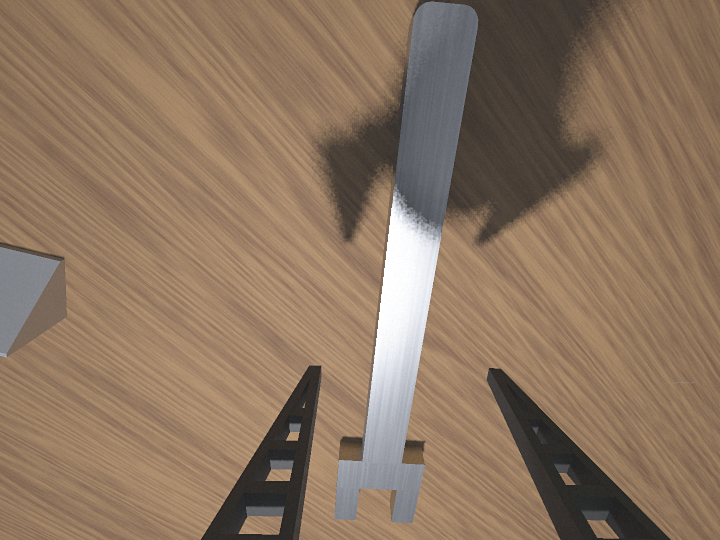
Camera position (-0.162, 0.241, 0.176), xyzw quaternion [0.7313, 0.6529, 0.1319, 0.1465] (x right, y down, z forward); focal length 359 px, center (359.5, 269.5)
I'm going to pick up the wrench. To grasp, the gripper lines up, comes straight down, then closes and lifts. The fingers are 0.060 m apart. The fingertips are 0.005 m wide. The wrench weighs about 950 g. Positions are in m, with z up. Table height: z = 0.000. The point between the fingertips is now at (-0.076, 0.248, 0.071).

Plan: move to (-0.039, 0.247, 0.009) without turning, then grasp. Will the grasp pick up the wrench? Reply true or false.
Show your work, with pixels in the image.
Open fingertips: (341, 354) and (448, 356)
Their height above the table: 0.009 m
Way in: clear.
The fingers overlap it by 0.005 m from their tips.
Width at the pads: 0.024 m
Once gripped, the pads press on it head-on.
Weight: about 950 g
Center of mass: (395, 353), 0.001 m horizontally from the middle of where it's gripped
The pads can hold that.
Answer: true
